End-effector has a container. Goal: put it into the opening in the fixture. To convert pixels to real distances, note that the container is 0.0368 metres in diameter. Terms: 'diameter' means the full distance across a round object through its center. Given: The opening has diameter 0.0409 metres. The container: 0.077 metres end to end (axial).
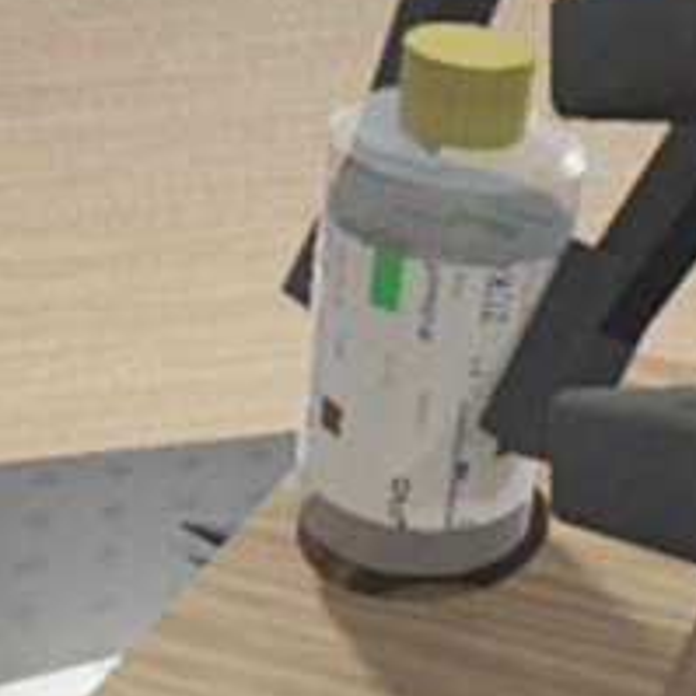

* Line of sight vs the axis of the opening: 53.2 degrees
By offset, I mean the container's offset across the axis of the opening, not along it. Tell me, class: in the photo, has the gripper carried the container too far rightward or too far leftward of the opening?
It has carried it too far leftward.
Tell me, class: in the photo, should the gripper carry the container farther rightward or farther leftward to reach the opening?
It should carry it farther rightward.
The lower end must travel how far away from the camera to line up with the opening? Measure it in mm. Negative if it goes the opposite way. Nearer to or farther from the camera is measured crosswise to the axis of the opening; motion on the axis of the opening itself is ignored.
3.3
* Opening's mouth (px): [423, 519]
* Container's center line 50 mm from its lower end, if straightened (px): [391, 230]
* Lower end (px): [410, 513]
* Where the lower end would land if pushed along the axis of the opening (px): [412, 533]
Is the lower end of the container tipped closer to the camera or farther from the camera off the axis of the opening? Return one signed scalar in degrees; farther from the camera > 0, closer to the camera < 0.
-2.3
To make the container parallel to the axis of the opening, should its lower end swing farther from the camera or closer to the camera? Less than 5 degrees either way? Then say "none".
none
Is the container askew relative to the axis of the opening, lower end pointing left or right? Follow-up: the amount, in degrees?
Left, 9.4 degrees
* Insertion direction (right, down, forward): [0.02, 0.88, 0.47]
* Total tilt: 9.7 degrees
